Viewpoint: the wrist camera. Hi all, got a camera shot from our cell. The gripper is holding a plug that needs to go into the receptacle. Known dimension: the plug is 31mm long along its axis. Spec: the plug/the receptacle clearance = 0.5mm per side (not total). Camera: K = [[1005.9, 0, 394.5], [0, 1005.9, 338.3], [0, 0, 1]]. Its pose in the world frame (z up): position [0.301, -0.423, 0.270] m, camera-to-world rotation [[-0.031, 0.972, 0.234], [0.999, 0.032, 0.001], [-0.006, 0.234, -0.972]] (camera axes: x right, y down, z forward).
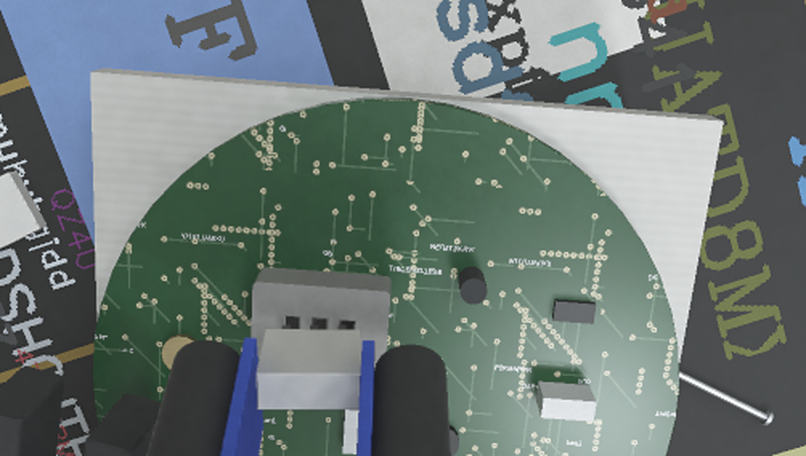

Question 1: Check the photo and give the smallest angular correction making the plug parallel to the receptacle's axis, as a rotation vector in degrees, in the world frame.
[4, 1, 0]
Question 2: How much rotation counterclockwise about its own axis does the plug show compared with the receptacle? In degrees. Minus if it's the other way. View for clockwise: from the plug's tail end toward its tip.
3.0
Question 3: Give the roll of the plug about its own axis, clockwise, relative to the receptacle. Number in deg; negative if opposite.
-3.0
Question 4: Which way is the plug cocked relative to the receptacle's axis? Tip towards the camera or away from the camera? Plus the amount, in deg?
1.4° away
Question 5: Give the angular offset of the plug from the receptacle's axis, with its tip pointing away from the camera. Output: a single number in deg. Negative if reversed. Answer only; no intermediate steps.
1.4
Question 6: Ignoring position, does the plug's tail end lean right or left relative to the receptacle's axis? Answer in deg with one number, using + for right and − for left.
3.4
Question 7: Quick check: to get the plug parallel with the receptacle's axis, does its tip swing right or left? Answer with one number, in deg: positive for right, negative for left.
3.4
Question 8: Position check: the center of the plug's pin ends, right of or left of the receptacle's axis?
left
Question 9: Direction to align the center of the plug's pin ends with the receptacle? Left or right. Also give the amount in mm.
0.8 mm right
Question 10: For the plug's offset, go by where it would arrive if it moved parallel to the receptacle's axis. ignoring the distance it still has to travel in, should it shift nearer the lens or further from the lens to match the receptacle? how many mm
nearer the lens, 0.7 mm
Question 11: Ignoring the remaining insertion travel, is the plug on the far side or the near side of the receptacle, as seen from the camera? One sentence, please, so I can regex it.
It is on the far side.
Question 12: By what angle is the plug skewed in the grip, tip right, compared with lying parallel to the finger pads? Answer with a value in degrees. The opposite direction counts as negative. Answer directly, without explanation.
-2.7
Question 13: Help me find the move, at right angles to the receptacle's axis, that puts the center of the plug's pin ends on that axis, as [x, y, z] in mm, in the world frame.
[-0.5, 1.0, 0.1]
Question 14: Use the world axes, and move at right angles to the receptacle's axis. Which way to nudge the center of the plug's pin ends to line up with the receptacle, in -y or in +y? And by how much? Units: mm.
1.0 mm +y
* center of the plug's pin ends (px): (314, 328)
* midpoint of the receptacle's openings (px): (319, 325)
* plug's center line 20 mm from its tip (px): (311, 367)
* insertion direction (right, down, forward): [0.01, -0.34, 0.94]
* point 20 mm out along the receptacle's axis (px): (309, 364)
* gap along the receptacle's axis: 0.5 mm
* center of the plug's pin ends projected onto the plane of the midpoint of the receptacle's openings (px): (314, 328)
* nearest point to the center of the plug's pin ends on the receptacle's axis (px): (319, 326)
